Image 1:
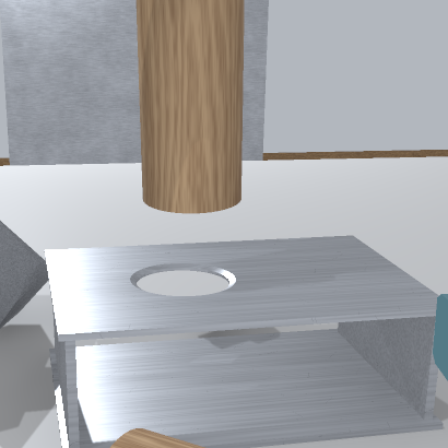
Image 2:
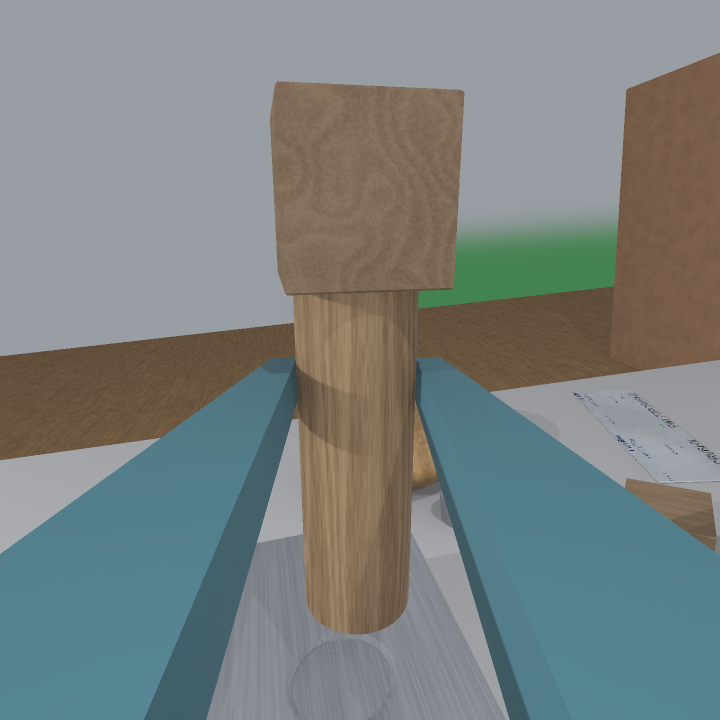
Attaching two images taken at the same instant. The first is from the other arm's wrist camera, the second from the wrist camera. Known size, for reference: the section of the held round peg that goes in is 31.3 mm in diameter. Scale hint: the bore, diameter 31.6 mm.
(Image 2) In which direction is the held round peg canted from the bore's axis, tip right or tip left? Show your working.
Tip at (357, 591)
50 mm back along its center line: (356, 444)
If it were straight, that would be at (341, 443)
The difference has a component of 14.2 px right
At about 3.61 px/mm, that's 14.2 / 3.61 = 3.9 mm
Its tail end leans asin(3.9 / 50) = 4° that way, so its tip points left
Final answer: Left

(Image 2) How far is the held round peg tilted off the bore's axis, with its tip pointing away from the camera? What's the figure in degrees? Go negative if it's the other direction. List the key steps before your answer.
Tip at (357, 591)
50 mm back along its center line: (356, 444)
If it were straight, that would be at (341, 443)
The difference has a component of 2.2 px closer to the camera
At about 1.6 px/mm, that's 2.2 / 1.6 = 1.4 mm
Its tail end leans asin(1.4 / 50) = 2° that way, so its tip points farther from the camera
Final answer: 2

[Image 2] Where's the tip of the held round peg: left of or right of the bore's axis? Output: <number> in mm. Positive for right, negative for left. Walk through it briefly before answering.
Tip at (357, 591), bore at (341, 676)
Gap along the axis ≈ 29.5 mm
Pushed straight in, it lands at (364, 667)
Its miss has a component of 24.7 px right
Scale that way ≈ 3.13 px/mm
Offset = 24.7 / 3.13 = 7.9 mm
Final answer: 7.9

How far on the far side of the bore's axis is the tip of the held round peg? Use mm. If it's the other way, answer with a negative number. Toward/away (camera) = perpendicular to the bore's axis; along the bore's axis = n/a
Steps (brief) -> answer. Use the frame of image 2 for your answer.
Image 2: tip at (357, 591), bore at (341, 676)
Image 1: tip at (192, 197), bore at (182, 278)
Let g be the gap along the axis, d the offset away from image 2's camera, and s the offset to the right in image 2
s ≈ 7.9 mm
In image 2 it looks 20.7 mm out along the axis: 0.66 g + 0.75 d - 0.02 s = 20.7
In image 1 it looks 25.7 mm out along the axis: 0.95 g + 0.03 d - 0.31 s = 25.7
Solving: g = 29.6 mm, d = 1.8 mm
Final answer: 1.8

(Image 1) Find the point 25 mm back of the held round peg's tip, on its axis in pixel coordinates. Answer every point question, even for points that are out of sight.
(191, 119)

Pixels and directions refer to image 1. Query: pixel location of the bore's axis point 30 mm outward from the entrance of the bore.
(183, 191)

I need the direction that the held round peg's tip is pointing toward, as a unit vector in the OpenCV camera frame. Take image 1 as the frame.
[0.01, 0.91, 0.41]

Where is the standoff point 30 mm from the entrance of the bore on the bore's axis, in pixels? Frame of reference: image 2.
(331, 599)

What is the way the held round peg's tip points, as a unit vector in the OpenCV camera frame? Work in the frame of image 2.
[0.00, 0.95, 0.30]

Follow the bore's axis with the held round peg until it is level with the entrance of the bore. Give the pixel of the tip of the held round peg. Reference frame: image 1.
(191, 286)

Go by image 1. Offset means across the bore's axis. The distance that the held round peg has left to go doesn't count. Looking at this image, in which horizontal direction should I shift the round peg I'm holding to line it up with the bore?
To the left.

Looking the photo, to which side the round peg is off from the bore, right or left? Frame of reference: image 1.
Right
